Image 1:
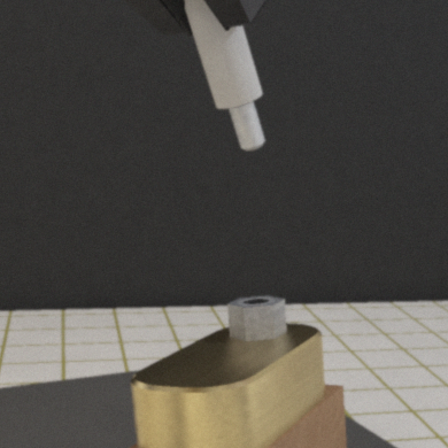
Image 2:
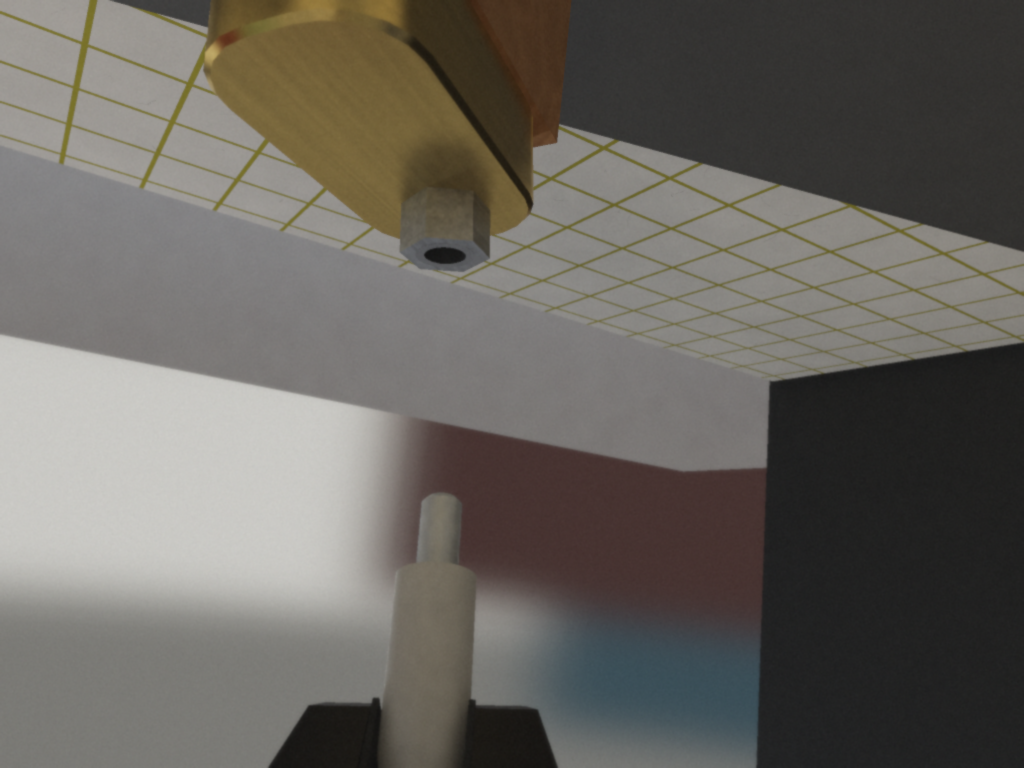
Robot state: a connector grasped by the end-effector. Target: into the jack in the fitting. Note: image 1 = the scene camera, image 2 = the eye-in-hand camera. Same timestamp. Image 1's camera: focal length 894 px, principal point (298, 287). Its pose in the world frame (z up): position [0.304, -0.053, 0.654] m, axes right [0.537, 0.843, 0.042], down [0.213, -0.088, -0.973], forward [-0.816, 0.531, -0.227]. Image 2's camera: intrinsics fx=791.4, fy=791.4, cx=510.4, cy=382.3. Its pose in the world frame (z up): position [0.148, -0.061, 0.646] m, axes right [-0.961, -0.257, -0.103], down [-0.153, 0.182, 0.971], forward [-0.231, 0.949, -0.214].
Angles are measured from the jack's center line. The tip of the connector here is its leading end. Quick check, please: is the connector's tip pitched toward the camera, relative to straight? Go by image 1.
No
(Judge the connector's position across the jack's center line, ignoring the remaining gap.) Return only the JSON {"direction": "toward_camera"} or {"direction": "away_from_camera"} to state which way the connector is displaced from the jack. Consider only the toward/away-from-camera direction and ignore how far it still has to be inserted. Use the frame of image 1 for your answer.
{"direction": "away_from_camera"}
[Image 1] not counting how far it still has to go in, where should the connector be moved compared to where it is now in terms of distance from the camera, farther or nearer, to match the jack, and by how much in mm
nearer, 2.0 mm
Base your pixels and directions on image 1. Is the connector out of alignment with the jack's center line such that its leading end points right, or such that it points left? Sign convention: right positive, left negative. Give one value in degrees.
13
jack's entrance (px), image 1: (256, 301)
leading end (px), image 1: (253, 147)
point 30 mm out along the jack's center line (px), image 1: (246, 168)
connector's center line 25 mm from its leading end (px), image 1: (219, 36)
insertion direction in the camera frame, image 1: [0.06, 0.98, 0.19]
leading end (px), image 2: (442, 498)
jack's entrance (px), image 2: (445, 255)
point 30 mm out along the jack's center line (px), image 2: (440, 462)
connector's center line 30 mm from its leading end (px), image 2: (424, 736)
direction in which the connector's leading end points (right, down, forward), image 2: [0.02, -0.83, 0.56]
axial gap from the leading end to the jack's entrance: 34.5 mm
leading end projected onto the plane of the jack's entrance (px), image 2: (447, 263)
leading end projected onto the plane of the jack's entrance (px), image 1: (264, 299)
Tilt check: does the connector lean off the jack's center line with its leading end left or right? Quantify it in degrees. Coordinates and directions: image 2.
right, 3°
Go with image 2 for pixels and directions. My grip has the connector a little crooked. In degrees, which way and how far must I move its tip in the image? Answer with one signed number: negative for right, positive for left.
3°
